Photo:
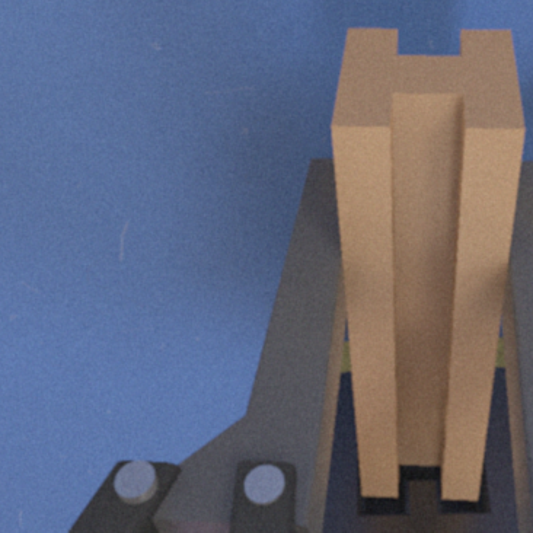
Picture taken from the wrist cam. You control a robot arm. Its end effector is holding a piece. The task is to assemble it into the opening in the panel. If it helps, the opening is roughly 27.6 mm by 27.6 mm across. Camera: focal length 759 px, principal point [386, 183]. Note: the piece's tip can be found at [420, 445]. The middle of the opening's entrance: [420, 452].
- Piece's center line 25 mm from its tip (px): [421, 383]
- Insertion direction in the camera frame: [0.02, 0.75, 0.66]
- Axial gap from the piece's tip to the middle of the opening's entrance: 1.2 mm
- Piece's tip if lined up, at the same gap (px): [420, 450]
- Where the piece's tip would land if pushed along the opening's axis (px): [420, 447]

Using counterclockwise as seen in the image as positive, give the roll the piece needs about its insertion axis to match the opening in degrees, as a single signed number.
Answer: 4

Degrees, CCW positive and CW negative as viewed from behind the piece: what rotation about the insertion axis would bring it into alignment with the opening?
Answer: 4°

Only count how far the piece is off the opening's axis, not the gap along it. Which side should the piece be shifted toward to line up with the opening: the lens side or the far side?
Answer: the lens side

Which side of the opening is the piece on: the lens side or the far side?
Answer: the far side

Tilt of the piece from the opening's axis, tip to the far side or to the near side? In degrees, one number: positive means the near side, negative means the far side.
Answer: 0
